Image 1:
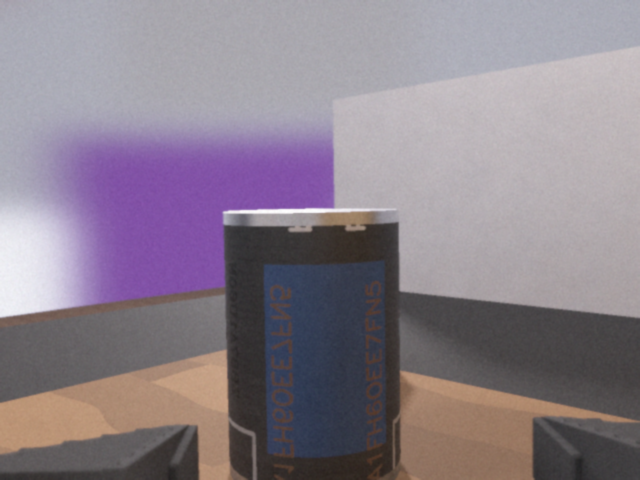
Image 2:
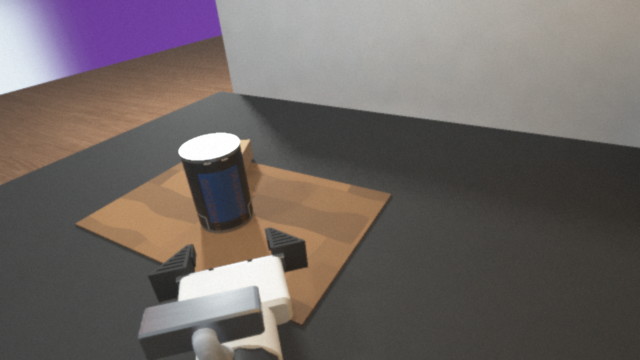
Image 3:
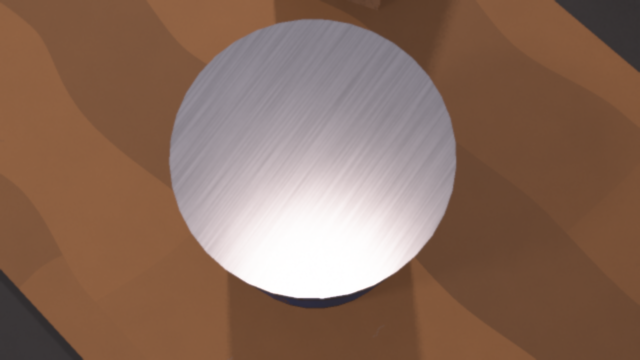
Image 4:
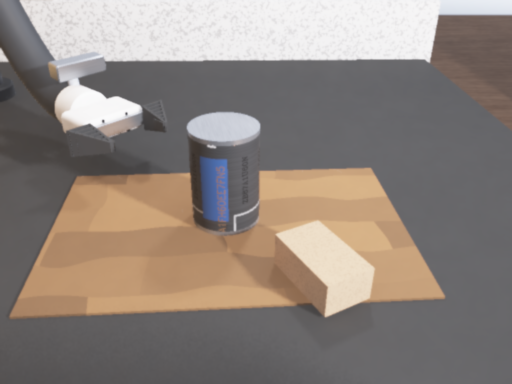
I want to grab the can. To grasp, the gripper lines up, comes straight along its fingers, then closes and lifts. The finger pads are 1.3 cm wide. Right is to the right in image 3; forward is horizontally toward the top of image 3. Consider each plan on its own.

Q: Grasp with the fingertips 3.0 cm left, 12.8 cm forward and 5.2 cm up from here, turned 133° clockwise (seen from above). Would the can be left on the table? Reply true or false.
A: true

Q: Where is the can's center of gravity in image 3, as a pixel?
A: (314, 192)

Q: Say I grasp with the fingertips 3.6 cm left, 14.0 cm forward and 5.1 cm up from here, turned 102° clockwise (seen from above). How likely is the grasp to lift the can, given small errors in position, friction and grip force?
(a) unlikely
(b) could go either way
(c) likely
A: a

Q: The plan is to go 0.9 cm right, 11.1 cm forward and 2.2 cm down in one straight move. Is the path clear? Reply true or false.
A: false
